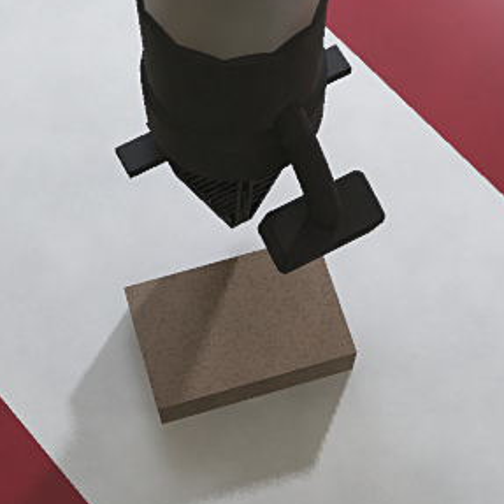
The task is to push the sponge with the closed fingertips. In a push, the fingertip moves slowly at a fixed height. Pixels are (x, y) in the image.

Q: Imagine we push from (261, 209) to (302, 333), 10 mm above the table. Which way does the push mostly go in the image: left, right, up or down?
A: down

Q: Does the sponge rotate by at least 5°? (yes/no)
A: yes
